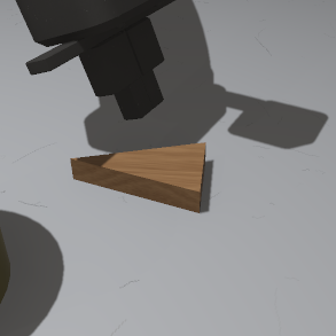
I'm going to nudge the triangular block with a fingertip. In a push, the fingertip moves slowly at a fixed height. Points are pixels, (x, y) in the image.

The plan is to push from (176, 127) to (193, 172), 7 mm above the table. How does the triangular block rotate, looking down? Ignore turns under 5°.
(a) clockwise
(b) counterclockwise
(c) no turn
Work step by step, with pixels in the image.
In the image, it goes mostly down.
The center of mass is at (158, 173).
The push's line passes right of the center of mass.
Pushing down, right of the center of mass, turns it clockwise.
Answer: a
